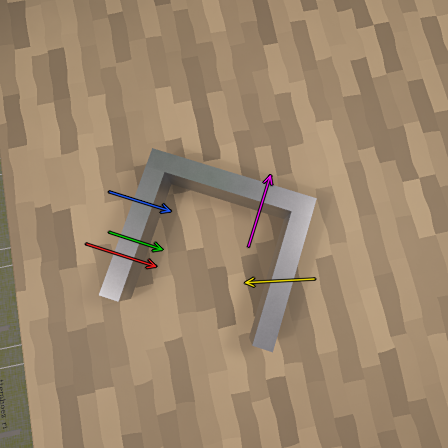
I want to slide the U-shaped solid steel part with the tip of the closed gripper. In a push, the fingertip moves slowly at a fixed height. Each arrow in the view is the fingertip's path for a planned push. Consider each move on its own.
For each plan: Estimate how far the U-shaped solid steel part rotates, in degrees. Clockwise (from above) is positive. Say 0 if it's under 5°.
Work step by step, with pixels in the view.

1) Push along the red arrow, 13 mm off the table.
Center of mass: (216, 229)
Path: (86, 244) to (155, 266)
Looking along the push, its line passes 41 mm right of the center of mass.
Pushing on the right turns it counterclockwise.
Answer: -12

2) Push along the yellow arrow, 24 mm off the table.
Center of mass: (216, 229)
Path: (314, 278) to (245, 282)
Looking along the push, its line passes 42 mm left of the center of mass.
Pushing on the left turns it clockwise.
Answer: 13
